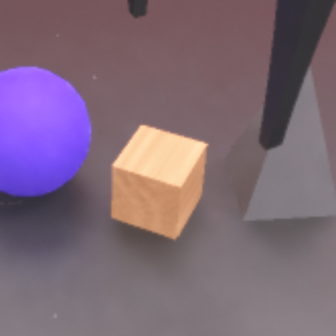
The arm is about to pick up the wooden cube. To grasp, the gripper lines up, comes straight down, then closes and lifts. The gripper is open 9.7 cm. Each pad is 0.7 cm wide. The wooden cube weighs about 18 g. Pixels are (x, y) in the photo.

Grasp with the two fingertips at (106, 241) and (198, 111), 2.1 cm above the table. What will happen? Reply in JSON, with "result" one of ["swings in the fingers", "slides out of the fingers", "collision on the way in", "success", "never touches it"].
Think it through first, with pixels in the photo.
Way in: clear.
The fingers overlap it by 1.0 cm from their tips.
Width at the pads: 3.1 cm
Once gripped, the pads press on it head-on.
Weight: about 18 g
Center of mass: (158, 181), 0.1 cm horizontally from the middle of where it's gripped
The pads can hold that.
Answer: {"result": "success"}
